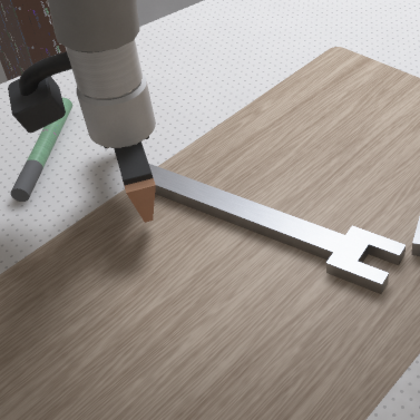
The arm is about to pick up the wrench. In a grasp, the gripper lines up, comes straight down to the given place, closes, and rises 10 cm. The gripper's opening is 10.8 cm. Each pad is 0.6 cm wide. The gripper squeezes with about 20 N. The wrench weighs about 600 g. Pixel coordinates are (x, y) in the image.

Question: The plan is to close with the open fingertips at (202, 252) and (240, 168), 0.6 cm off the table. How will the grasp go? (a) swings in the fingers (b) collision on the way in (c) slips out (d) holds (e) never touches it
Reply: a
